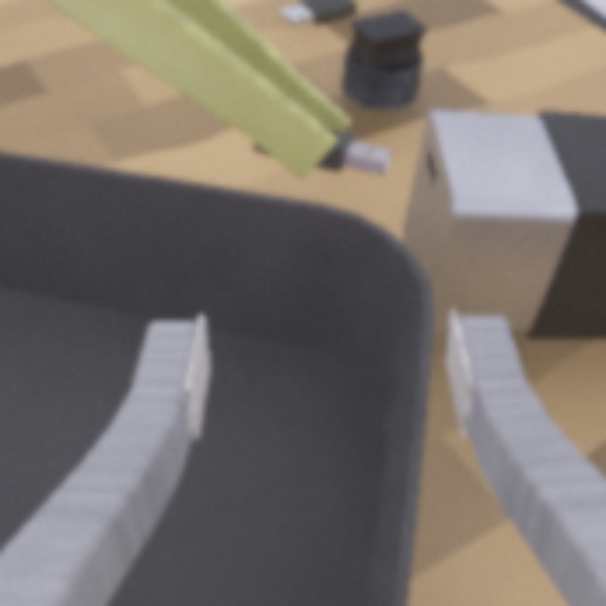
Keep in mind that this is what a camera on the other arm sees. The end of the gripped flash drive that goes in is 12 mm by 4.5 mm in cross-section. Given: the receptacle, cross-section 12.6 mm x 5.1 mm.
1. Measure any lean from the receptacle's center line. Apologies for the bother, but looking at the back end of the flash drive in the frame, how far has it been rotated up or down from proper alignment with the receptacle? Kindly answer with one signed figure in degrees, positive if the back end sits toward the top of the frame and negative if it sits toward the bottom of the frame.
+11°
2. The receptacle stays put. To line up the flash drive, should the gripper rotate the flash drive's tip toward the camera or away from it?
Rotate the tip 14° away from the camera.
